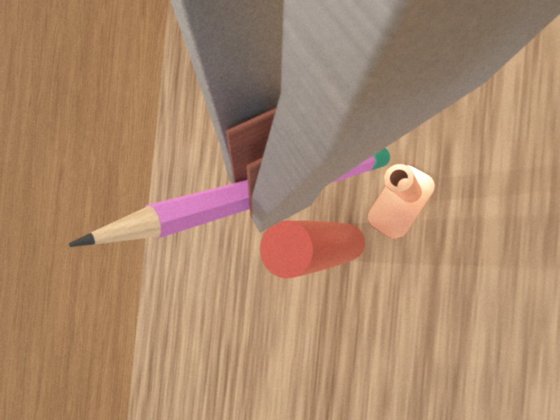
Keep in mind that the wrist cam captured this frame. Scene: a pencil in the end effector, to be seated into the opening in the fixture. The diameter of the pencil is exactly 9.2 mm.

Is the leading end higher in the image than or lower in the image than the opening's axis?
Higher
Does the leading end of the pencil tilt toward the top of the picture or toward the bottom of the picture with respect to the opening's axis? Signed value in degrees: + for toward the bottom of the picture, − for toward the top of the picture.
-17
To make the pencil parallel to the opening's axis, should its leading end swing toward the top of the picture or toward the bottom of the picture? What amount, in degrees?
Down, 17 deg
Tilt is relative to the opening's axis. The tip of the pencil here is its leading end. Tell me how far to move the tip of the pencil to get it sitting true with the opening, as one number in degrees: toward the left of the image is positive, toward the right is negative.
23°
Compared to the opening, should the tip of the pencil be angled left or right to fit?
Left.
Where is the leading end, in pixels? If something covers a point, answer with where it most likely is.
(381, 156)
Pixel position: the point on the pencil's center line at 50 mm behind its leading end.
(306, 177)
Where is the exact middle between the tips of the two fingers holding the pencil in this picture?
(269, 190)
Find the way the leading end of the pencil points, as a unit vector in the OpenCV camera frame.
[0.71, -0.25, 0.66]
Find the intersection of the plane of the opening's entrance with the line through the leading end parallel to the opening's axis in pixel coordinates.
(393, 170)
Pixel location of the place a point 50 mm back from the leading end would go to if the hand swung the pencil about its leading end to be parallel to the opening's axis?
(357, 126)
